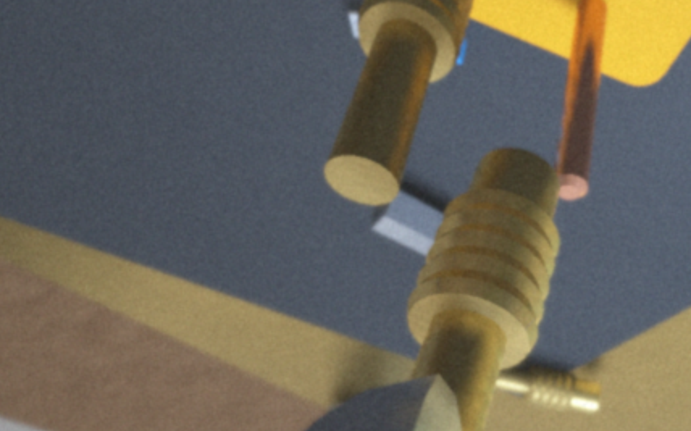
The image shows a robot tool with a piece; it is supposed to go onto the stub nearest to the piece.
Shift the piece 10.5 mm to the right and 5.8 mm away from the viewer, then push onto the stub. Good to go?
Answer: No. Swing the piece's rear end 5° to the right and 9° away from the viewer, pivoting on its leading end. Then make that move, and slide it straight on.
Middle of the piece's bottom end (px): [518, 181]
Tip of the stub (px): [568, 192]
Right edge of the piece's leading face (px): [559, 191]
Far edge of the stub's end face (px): [567, 199]
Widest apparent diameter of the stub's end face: 22 px
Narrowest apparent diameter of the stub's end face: 14 px
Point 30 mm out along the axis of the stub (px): [552, 316]
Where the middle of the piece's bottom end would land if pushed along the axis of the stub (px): [520, 165]
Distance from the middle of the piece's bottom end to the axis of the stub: 12.0 mm
